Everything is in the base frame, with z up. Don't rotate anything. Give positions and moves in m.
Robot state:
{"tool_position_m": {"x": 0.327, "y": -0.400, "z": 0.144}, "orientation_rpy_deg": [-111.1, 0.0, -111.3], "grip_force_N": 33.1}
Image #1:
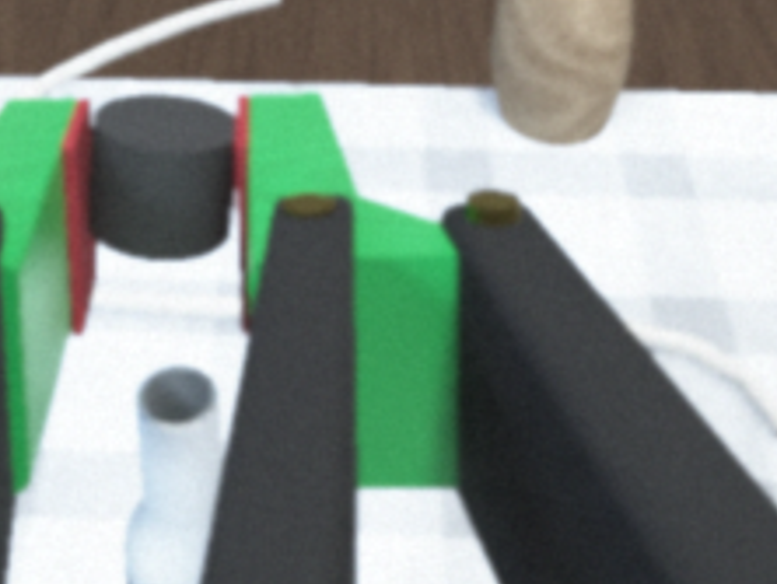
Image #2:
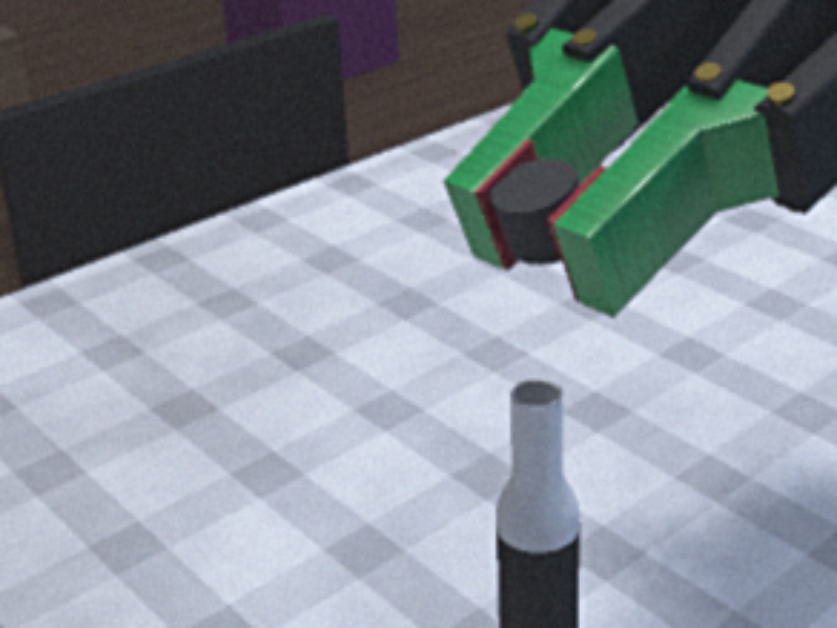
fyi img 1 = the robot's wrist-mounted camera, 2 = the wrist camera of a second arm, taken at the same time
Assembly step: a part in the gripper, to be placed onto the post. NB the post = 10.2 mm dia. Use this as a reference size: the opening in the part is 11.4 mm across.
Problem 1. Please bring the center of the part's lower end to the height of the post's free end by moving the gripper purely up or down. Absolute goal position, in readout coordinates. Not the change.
{"x": 0.327, "y": -0.400, "z": 0.113}
